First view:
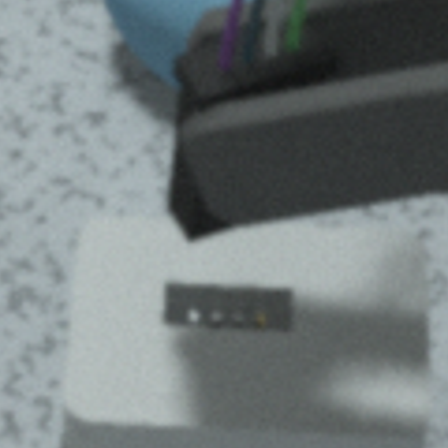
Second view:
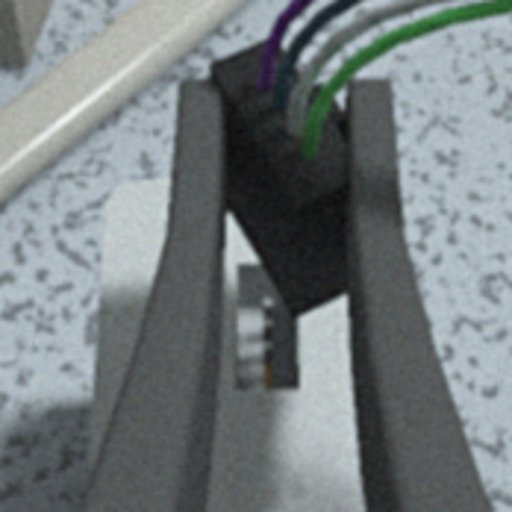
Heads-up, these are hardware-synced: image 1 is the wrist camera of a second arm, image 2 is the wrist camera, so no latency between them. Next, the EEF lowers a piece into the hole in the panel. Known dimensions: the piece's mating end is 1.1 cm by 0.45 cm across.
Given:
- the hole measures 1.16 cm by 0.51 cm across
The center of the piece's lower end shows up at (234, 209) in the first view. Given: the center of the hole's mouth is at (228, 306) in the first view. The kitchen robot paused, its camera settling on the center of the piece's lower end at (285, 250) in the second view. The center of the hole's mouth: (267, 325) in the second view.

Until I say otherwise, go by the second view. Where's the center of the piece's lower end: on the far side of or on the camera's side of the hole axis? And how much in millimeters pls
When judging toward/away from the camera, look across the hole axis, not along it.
0.0 mm
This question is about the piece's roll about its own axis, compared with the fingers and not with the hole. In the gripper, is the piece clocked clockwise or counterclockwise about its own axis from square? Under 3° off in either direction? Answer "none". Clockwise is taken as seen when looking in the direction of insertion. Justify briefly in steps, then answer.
Across its tip, its midline runs from (258, 263) to (311, 237)
Square in the fingers, that would run from (255, 250) to (315, 250)
So it's rolled about 28° counterclockwise
Answer: Counterclockwise
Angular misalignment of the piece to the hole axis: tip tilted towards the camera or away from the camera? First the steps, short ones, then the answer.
If it were straight, the piece would be seen about 32° from end-on
It's seen about 28° from end-on
Its rear end leans 32 - 28 = 4° towards the camera, so its tip points away from the camera
Answer: Away
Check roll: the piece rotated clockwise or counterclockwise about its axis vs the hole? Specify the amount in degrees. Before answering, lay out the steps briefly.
Across its tip, its midline runs from (258, 263) to (311, 237)
Matched to the hole, that would run from (255, 250) to (315, 250)
So it's rolled about 28° counterclockwise
Answer: 28° counterclockwise
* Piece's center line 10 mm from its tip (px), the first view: (246, 128)
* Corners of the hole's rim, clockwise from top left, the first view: (165, 281), (293, 288), (292, 331), (162, 325)
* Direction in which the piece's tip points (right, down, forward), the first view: [-0.04, 0.60, 0.80]
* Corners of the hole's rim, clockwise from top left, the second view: (236, 263), (298, 263), (299, 389), (234, 389)
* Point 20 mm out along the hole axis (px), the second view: (264, 185)
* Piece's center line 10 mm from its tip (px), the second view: (286, 182)
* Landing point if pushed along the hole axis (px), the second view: (285, 324)
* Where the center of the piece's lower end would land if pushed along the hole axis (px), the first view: (228, 294)
